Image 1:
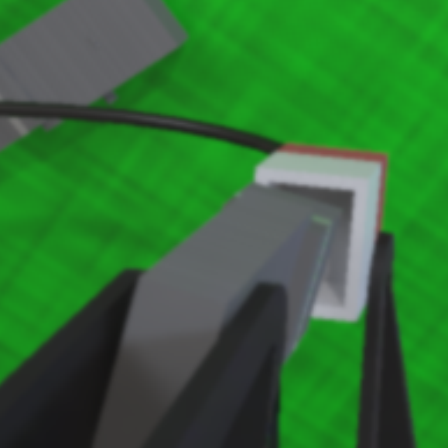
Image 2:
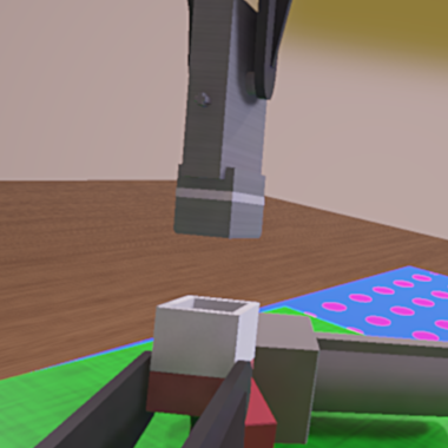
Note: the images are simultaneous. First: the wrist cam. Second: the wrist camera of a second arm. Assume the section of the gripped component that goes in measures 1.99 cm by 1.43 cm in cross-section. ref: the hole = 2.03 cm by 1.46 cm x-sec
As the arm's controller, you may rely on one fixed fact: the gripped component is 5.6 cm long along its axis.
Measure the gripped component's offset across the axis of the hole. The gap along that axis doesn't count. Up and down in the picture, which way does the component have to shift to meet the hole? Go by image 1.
Down
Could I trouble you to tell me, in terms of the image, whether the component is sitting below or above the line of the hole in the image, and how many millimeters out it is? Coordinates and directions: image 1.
Above, 3 mm
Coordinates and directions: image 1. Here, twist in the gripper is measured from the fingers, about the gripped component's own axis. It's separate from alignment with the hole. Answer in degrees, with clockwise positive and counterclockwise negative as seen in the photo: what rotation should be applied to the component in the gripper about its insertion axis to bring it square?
-11°
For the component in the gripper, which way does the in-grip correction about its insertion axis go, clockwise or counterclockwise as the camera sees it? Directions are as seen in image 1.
counterclockwise
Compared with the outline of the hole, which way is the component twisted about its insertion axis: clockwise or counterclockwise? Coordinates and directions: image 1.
It's twisted clockwise.
